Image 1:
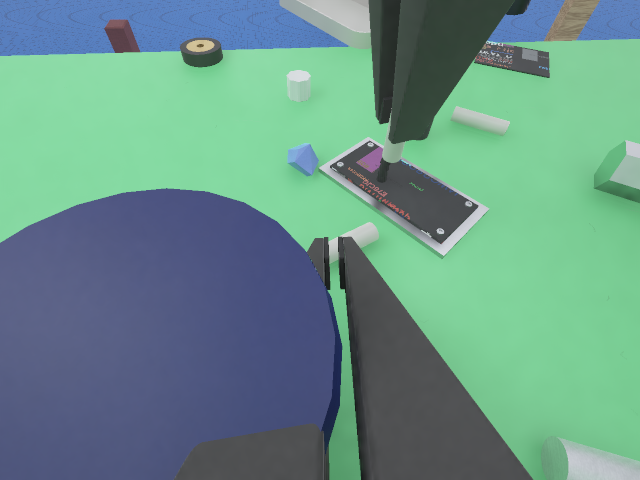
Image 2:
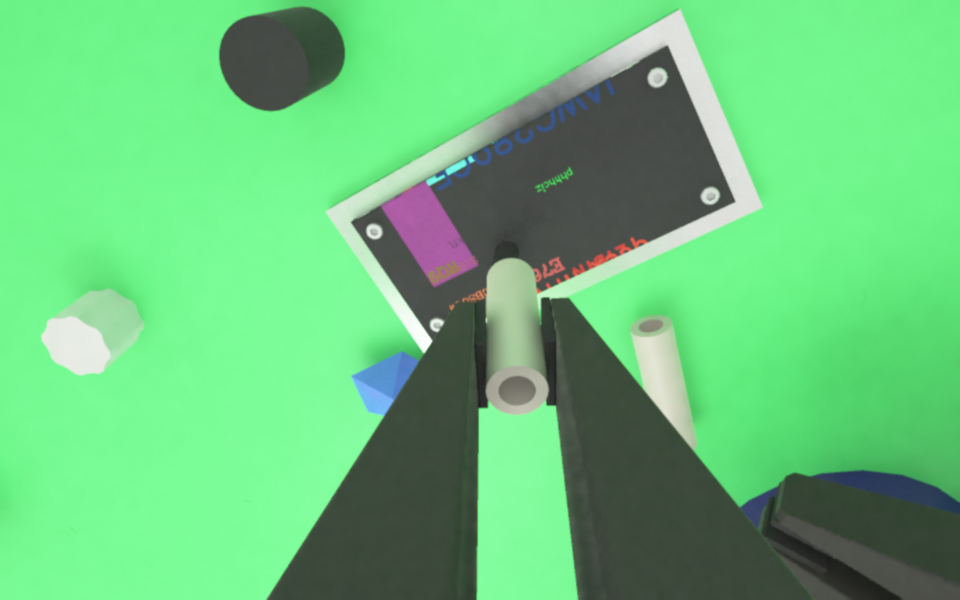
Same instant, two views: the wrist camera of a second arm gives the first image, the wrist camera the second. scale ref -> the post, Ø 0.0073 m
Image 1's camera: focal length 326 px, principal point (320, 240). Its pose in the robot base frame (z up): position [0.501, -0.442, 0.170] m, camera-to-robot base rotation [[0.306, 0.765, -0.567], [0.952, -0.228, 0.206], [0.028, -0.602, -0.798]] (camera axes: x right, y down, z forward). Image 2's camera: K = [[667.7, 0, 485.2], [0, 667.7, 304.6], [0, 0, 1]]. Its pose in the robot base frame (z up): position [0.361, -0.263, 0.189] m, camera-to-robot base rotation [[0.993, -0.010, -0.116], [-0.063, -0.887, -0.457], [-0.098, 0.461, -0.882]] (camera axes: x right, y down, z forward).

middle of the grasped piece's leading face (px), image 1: (391, 156)
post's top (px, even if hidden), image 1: (386, 157)
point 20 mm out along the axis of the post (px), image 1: (392, 132)
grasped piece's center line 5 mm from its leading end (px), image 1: (392, 150)
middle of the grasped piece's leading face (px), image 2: (510, 279)
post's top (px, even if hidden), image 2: (501, 281)
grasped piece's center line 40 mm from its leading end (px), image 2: (516, 370)
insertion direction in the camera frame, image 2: [0.10, -0.46, 0.88]
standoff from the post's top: 3 mm
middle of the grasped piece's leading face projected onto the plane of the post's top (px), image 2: (511, 275)
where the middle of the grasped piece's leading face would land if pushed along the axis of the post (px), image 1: (390, 159)

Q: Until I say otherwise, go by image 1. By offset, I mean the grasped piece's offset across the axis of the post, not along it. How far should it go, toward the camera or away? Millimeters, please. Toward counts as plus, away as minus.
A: -1 mm

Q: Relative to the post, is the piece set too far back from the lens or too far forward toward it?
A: Too far forward toward the lens, 1 mm.

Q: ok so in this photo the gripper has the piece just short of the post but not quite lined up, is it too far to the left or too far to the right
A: too far to the right

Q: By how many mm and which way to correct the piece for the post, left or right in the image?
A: 3 mm left

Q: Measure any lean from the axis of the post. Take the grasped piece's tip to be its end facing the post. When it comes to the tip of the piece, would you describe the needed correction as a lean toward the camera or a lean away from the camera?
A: Toward

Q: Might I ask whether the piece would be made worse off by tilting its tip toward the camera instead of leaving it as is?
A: No
